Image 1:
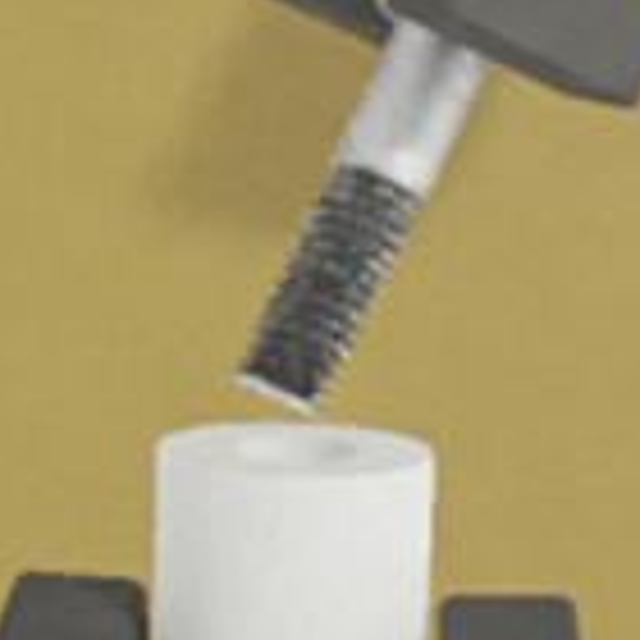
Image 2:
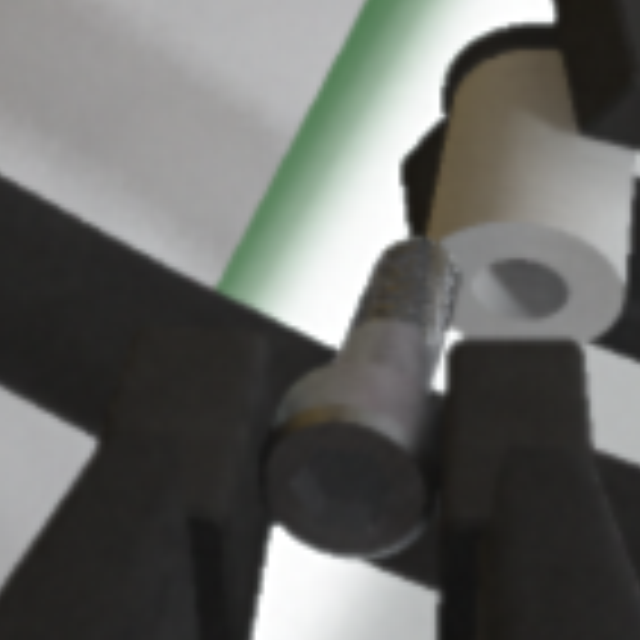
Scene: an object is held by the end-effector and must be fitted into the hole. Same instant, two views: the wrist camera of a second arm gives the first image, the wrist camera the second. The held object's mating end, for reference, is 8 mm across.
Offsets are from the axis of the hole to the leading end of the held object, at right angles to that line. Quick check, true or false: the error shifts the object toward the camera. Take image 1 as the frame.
False

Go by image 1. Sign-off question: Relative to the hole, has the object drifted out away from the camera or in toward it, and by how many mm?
Out away from the camera, 9 mm
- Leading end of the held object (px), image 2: (416, 275)
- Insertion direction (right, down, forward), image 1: [-0.03, 1.00, -0.04]
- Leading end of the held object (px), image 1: (273, 398)
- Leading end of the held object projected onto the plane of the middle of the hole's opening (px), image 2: (419, 260)
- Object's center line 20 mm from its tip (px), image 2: (383, 374)

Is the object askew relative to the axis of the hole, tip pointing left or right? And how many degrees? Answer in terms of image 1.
24° left

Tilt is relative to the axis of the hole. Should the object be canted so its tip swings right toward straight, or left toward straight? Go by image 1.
Right
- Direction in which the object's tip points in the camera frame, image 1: [-0.43, 0.87, -0.23]
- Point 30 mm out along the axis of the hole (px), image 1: (309, 1)
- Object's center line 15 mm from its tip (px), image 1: (362, 215)

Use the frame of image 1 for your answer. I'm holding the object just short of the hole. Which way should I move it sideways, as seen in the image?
Right.

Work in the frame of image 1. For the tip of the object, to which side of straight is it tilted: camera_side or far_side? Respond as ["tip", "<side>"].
["tip", "camera_side"]

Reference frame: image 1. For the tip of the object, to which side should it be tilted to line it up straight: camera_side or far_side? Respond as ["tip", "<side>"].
["tip", "far_side"]
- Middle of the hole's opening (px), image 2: (521, 290)
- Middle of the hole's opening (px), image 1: (295, 448)
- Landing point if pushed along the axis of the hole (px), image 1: (272, 422)
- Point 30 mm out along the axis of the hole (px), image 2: (478, 577)

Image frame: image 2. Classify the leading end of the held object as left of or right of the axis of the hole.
Left

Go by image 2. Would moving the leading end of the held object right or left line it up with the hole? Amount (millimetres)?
9 mm right
